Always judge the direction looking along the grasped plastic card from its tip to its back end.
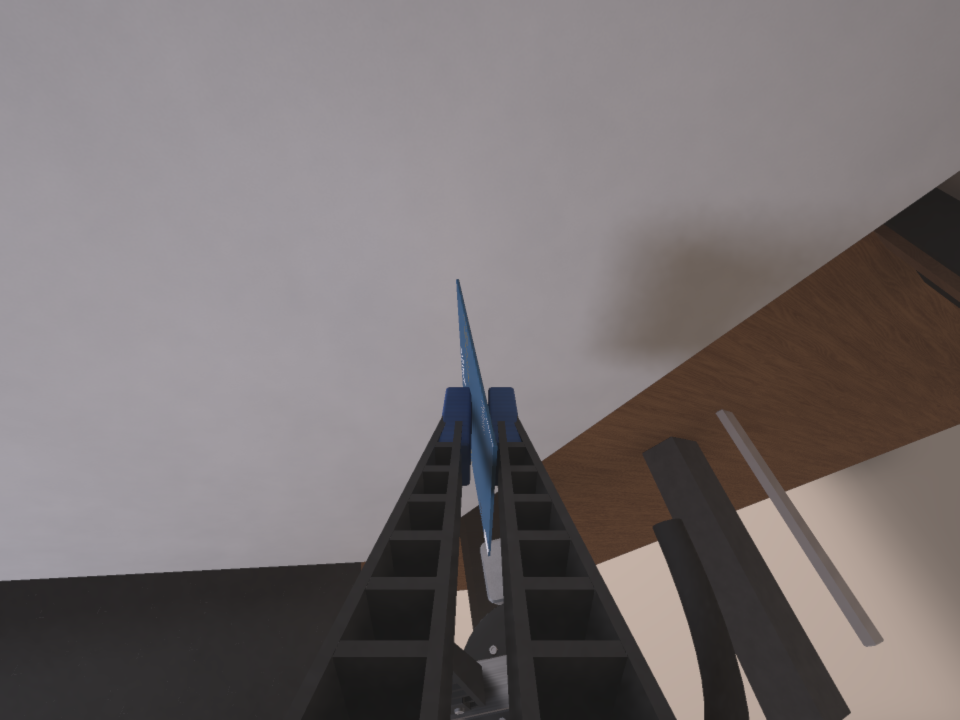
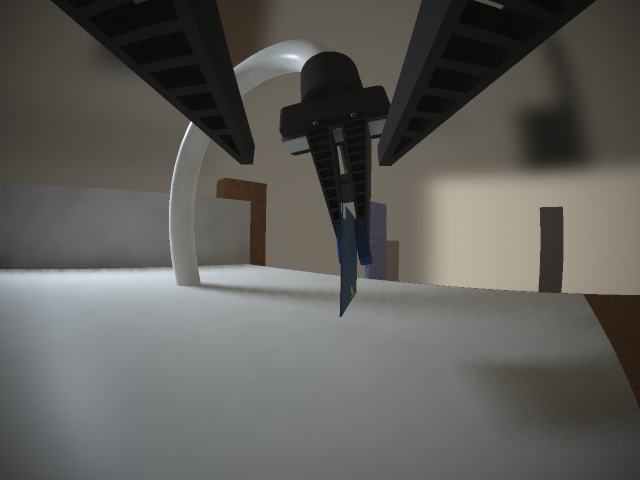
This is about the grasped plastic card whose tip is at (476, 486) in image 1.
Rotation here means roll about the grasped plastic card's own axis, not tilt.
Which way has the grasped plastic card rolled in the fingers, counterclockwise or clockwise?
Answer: clockwise
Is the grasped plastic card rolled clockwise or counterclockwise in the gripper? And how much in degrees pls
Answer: clockwise, 10°
